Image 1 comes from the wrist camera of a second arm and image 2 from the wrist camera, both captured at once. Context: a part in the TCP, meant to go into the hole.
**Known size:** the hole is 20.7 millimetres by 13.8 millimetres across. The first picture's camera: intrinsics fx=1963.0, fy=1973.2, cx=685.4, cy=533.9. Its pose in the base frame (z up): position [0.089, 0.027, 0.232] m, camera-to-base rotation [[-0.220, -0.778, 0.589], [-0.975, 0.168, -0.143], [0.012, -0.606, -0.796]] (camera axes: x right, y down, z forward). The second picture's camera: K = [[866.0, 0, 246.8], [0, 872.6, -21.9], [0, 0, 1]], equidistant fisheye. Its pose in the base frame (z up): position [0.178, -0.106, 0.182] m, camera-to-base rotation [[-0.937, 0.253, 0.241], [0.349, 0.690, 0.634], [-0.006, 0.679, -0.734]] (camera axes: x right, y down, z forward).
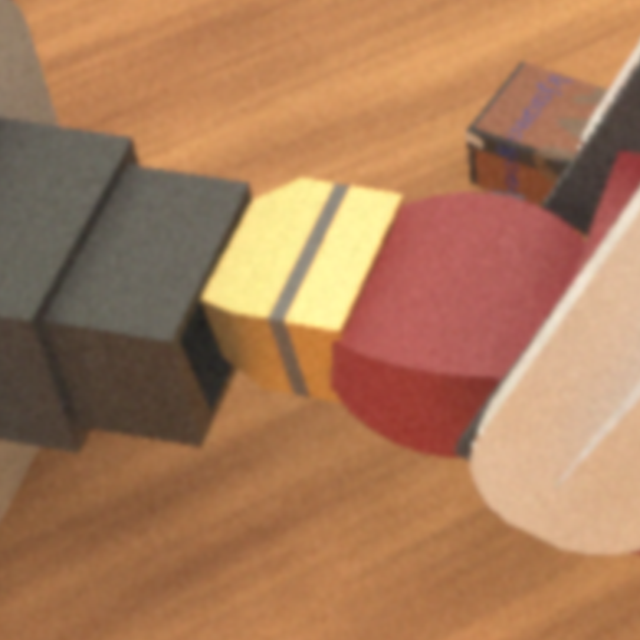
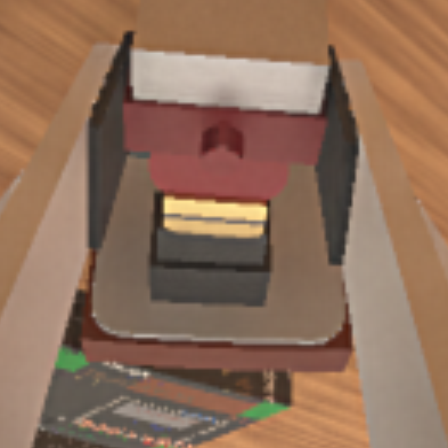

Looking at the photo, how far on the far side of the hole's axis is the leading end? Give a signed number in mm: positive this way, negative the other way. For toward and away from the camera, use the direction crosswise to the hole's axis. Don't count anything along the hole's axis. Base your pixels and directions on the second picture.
-5.3
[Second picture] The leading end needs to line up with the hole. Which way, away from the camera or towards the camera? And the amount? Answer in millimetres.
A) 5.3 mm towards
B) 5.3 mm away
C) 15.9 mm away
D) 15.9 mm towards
B
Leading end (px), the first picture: (235, 283)
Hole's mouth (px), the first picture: (225, 314)
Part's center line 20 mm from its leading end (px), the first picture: (419, 315)
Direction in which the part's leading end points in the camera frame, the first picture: [-0.98, -0.18, 0.12]
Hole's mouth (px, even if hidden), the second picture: (213, 199)
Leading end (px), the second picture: (213, 215)
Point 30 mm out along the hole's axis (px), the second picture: (219, 114)
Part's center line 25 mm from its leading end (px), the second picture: (220, 145)
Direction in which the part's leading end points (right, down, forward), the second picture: [-0.08, 0.73, 0.68]
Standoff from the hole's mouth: 2.2 mm
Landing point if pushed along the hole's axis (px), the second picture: (213, 220)
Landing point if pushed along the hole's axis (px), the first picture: (216, 280)
